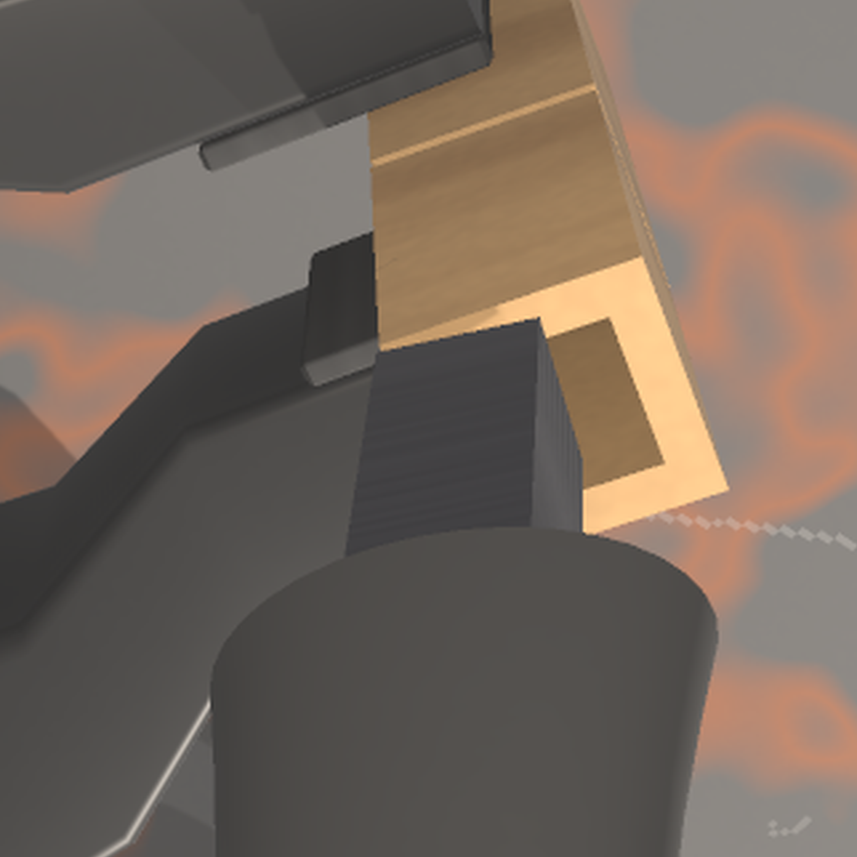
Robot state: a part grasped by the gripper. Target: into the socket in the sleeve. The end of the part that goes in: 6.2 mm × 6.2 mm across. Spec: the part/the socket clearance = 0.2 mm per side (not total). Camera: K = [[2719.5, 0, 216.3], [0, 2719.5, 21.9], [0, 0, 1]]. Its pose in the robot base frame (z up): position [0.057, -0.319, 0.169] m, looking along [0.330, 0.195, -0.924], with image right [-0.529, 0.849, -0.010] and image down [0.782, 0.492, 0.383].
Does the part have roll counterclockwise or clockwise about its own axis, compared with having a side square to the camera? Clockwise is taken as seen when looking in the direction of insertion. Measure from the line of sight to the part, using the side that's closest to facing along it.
Counterclockwise
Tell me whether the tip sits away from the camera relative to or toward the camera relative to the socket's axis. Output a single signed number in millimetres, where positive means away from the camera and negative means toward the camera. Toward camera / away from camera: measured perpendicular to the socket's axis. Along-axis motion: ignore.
-2
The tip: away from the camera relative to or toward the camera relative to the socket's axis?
Toward
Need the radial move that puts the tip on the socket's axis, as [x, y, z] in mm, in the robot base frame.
[-0.3, 3.3, 0.2]
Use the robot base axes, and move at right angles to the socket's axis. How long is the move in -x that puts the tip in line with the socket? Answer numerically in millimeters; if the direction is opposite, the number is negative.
0
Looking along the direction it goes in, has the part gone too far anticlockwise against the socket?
No
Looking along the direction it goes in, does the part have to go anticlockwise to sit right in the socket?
Yes
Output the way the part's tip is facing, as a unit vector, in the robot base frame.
[-0.05, 0.11, -0.99]
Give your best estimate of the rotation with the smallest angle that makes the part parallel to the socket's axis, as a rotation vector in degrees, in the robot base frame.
[-3, -5, 0]
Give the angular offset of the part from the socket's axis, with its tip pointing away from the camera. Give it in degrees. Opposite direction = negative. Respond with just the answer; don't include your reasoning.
-1
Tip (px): (480, 403)
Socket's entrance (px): (555, 418)
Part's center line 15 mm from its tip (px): (462, 634)
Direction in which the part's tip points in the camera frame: [0.13, -0.36, 0.92]
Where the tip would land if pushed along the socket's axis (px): (477, 381)
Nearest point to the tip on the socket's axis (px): (559, 440)
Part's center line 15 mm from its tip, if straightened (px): (507, 618)
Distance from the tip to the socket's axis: 3 mm
